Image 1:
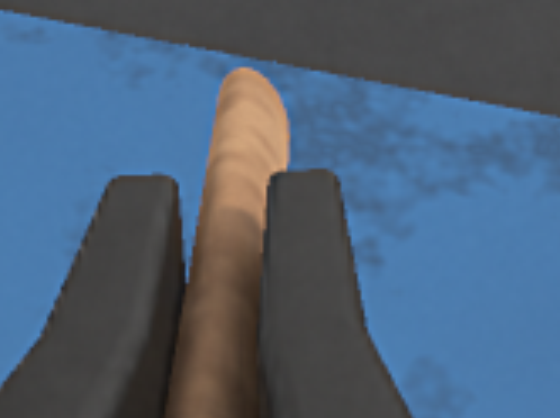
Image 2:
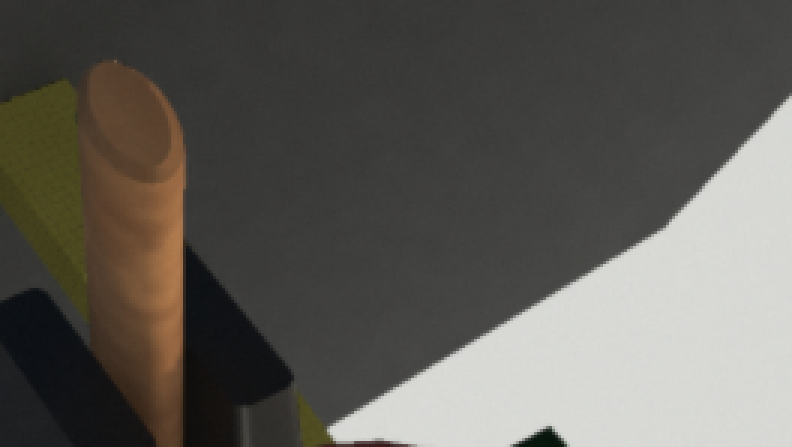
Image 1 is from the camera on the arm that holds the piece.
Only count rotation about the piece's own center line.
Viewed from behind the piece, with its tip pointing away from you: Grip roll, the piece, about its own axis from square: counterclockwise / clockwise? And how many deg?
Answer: counterclockwise, 8 degrees

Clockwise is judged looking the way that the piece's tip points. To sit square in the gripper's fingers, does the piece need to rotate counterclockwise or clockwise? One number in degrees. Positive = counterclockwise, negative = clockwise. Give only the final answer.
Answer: -8

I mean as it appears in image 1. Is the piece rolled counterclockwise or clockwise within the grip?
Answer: counterclockwise
